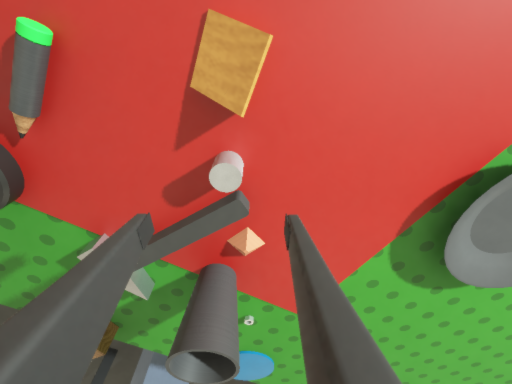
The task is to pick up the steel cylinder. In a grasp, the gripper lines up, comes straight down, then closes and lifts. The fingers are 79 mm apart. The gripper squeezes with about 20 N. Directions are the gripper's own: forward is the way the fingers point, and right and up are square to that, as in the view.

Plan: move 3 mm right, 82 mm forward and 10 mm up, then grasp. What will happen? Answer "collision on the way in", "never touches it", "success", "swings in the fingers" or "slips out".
slips out

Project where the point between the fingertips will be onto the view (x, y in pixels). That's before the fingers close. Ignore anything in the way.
(234, 155)
